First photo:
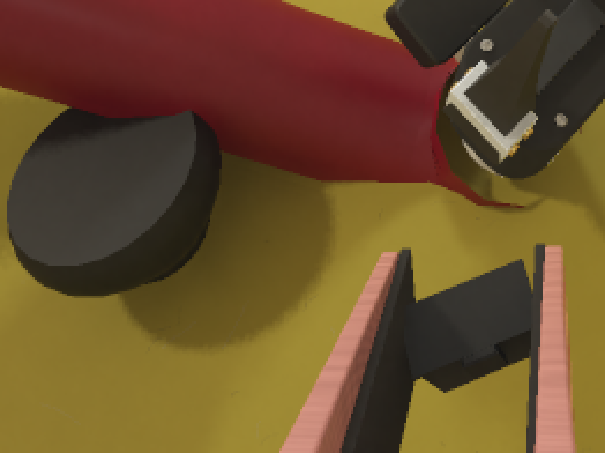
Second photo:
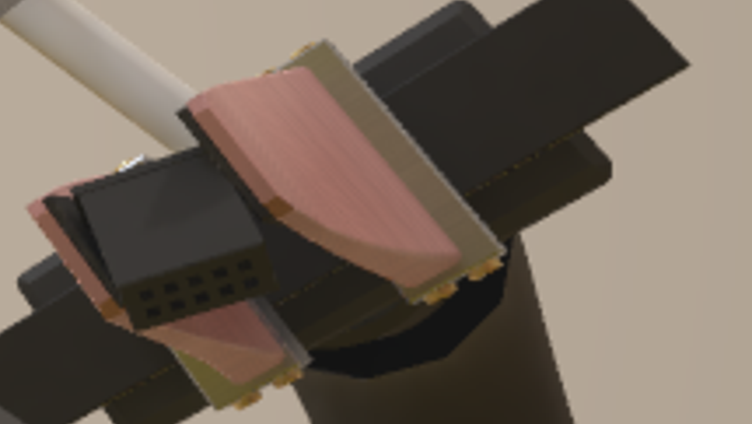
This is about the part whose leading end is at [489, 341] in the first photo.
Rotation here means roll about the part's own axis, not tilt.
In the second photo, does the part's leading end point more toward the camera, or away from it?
Toward
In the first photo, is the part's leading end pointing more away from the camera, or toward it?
Away
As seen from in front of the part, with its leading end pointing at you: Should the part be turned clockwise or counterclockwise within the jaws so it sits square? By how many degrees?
Counterclockwise, 18 deg
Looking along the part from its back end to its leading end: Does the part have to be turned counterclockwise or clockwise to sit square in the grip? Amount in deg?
Clockwise, 18 deg
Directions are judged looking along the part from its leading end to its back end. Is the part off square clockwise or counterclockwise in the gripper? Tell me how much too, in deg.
Clockwise, 18 deg
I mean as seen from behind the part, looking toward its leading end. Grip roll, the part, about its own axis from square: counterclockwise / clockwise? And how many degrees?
Counterclockwise, 18 deg
